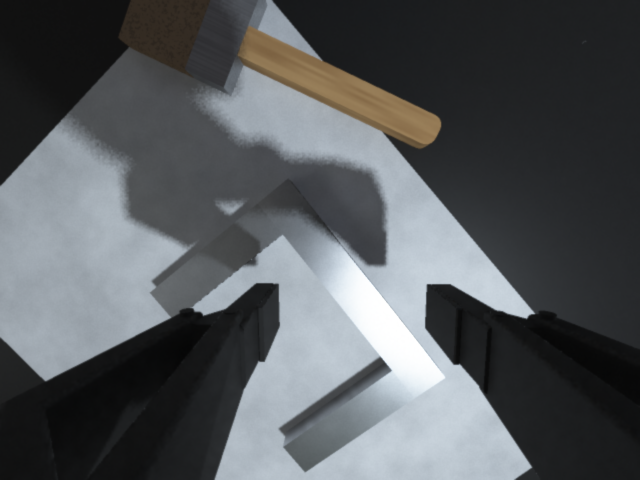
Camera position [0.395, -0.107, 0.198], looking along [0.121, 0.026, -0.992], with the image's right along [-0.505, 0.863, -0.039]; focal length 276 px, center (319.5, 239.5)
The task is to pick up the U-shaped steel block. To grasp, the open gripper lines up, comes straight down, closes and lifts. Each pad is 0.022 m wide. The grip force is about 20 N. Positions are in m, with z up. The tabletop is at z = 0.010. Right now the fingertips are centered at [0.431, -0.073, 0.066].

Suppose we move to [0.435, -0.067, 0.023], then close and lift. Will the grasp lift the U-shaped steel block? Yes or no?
No

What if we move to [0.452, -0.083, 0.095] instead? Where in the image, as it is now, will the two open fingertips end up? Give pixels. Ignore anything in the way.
[221, 361] and [400, 364]

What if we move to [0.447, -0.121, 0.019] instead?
[218, 264] and [325, 264]

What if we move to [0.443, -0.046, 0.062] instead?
[315, 348] and [456, 349]

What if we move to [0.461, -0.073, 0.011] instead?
[273, 312] and [375, 313]

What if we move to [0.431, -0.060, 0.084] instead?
[299, 334] and [466, 336]

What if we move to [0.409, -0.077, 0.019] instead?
[303, 249] and [414, 249]

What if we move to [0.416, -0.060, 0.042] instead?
[318, 280] and [444, 281]

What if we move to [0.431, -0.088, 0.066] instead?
[253, 290] and [399, 291]
